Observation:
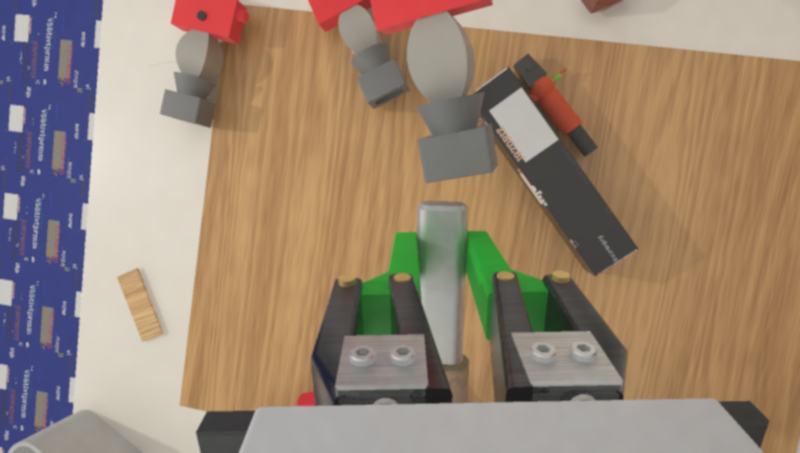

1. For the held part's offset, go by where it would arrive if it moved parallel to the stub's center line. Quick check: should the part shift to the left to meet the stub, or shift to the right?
It should shift to the left.
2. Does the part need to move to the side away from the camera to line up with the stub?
No
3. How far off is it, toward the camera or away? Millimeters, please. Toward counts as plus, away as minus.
-13.8 mm
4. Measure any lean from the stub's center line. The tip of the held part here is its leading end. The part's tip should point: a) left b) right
a
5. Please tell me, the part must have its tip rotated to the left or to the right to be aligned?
To the left.
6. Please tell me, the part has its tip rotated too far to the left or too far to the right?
Too far to the right.
